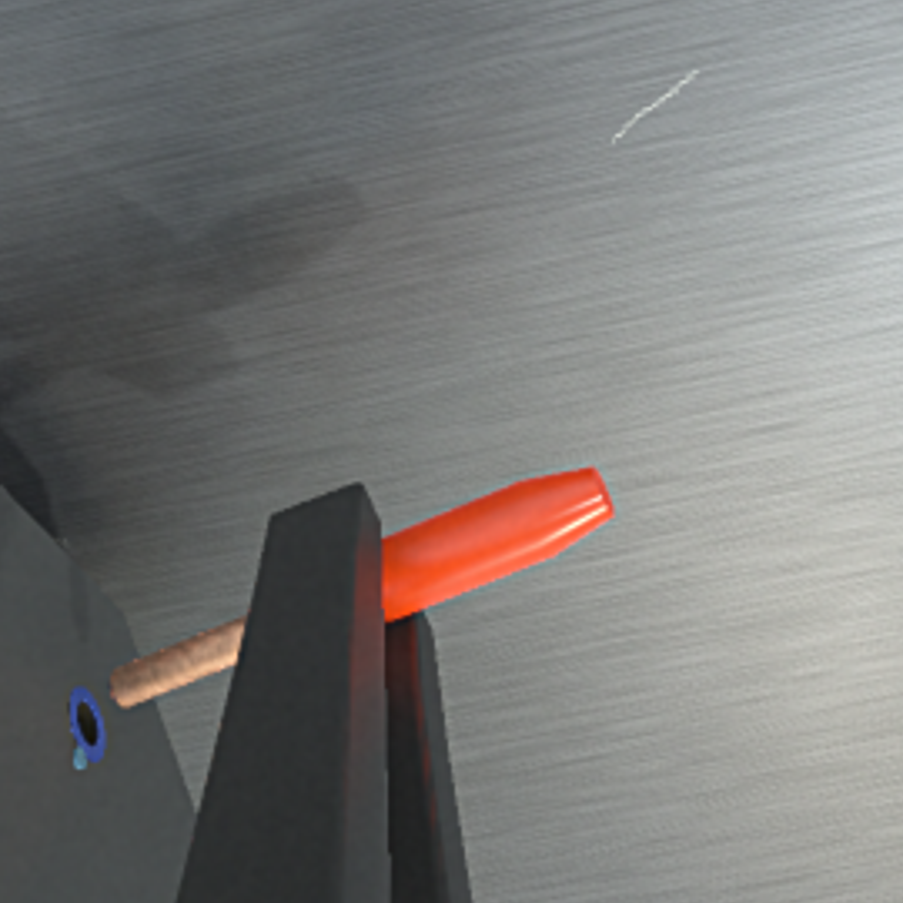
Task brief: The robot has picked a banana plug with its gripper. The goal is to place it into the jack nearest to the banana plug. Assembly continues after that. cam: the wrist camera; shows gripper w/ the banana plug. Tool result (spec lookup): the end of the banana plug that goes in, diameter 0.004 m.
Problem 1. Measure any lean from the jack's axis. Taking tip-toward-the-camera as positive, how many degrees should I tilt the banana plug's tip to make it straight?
5 degrees

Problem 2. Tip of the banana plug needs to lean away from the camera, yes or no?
No

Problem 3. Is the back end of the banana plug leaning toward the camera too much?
Yes

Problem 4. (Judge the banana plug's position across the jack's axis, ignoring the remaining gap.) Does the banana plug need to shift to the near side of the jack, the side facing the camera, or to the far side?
near

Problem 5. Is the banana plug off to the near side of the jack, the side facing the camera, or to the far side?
far

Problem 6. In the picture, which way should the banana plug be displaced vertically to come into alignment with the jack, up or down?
Down

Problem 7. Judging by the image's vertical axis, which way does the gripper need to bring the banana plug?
Down
